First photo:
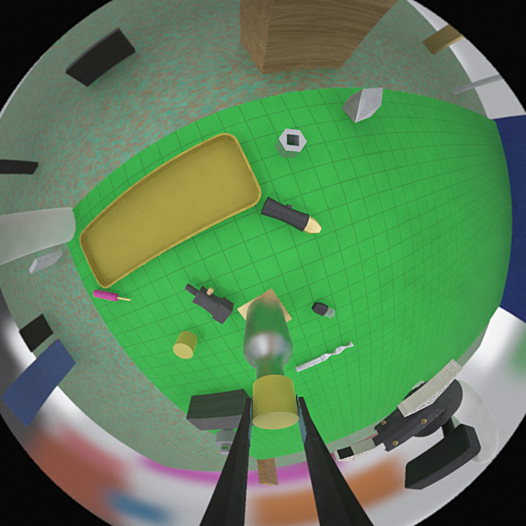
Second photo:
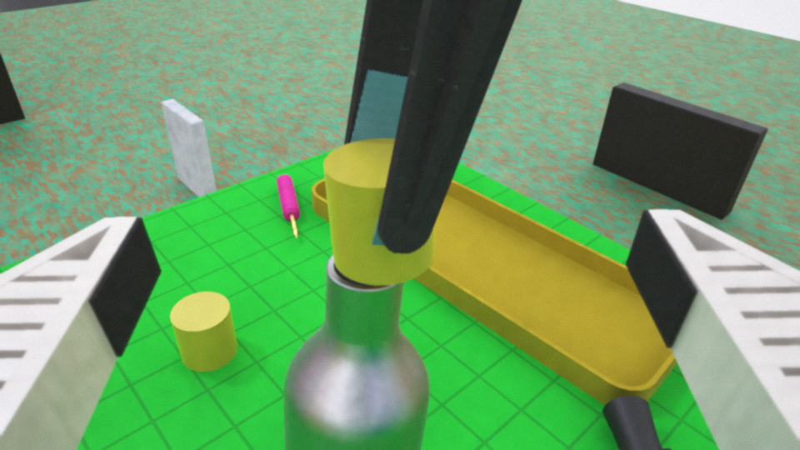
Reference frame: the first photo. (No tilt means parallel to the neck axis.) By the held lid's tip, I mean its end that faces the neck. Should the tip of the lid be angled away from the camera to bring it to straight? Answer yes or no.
yes
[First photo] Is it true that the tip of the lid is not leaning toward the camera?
No
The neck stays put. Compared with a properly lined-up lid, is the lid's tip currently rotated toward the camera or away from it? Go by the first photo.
The tip is rotated 7° toward the camera.
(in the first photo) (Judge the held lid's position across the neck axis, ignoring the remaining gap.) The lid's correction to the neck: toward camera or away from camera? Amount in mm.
Away from camera, 5 mm.
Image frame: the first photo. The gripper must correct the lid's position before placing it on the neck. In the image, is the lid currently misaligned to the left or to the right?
To the right
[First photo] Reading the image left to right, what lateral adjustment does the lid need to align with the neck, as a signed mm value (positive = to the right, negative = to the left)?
-1 mm
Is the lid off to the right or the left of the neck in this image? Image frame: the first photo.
The right
